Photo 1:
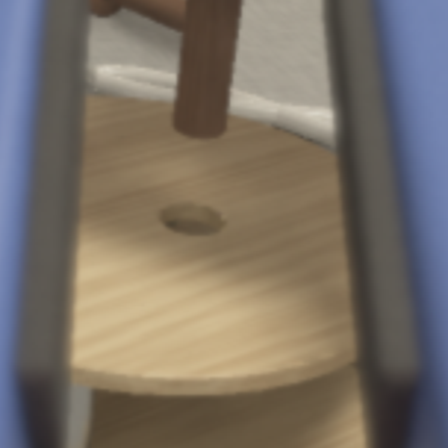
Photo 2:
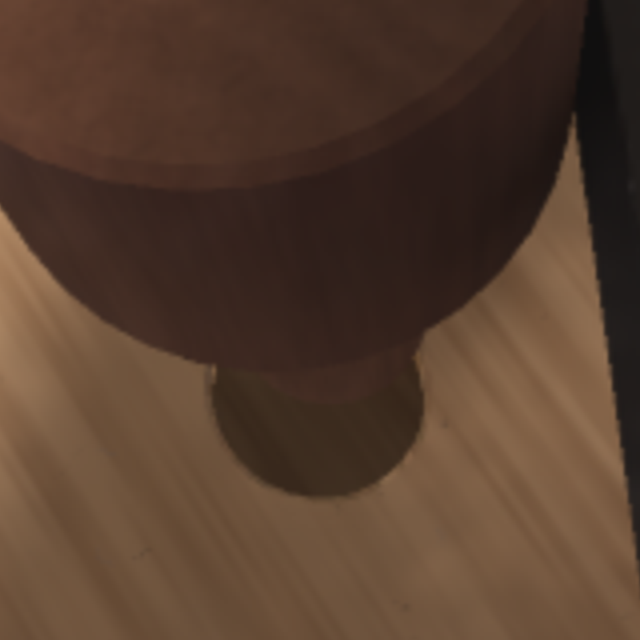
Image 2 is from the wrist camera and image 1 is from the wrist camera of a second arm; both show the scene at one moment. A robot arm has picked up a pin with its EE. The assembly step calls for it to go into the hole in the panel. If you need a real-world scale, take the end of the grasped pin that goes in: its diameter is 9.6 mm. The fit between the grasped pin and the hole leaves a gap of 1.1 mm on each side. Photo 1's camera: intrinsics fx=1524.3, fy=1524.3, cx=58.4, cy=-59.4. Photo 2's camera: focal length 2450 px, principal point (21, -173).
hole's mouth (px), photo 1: (192, 218)
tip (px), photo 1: (198, 125)
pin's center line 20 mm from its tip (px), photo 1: (211, 23)
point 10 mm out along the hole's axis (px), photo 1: (198, 168)
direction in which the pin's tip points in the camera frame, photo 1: [-0.07, 0.92, 0.38]
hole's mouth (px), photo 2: (318, 386)
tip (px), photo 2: (327, 302)
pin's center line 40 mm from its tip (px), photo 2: (262, 41)
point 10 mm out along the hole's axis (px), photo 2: (320, 350)
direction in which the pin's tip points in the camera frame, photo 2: [0.17, 0.39, 0.90]
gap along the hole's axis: 0.0182 m
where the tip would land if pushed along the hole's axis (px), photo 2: (323, 375)
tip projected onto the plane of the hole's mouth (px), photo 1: (188, 217)
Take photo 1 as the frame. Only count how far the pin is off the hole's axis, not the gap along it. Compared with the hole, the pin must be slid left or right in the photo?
Right
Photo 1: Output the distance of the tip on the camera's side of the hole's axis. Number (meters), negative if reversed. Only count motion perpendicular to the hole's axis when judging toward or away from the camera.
-0.0002
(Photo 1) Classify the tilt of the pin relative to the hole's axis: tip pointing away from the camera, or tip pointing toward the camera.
away
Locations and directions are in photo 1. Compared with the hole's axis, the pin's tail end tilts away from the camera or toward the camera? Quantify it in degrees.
toward, 4 degrees
